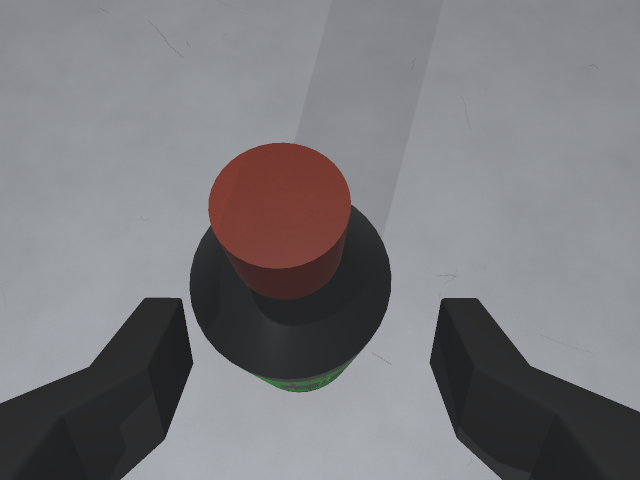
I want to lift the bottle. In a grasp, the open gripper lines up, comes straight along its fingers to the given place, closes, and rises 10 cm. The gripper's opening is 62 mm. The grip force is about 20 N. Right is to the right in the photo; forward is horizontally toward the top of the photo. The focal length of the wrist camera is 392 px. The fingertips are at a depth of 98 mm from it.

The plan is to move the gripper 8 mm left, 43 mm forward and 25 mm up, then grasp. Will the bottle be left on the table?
No.

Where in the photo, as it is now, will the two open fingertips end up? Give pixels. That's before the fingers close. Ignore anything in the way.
(146, 127) and (409, 129)

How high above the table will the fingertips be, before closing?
143 mm
